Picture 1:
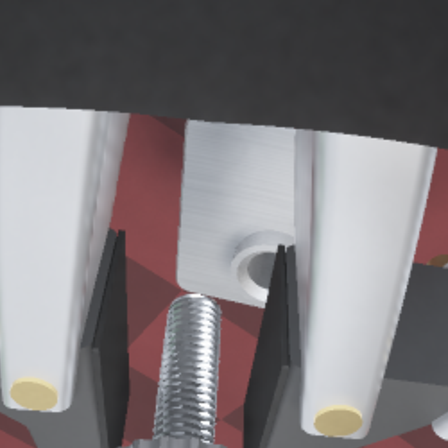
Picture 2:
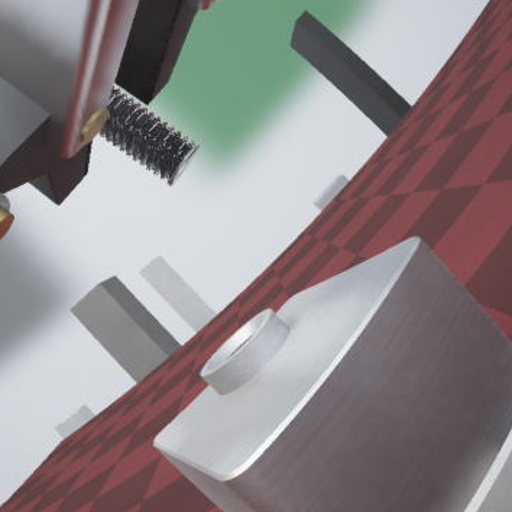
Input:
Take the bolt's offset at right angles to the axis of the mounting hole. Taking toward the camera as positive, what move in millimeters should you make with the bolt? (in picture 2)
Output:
-8.8 mm

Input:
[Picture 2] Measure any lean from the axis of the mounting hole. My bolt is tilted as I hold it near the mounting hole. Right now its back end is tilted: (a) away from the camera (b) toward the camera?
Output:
b

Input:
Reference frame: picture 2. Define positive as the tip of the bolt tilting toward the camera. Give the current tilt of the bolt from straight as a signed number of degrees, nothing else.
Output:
-3

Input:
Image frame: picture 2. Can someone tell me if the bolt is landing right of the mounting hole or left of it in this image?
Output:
It's landing right of it.

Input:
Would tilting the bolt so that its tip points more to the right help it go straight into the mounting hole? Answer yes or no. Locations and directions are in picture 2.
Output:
no
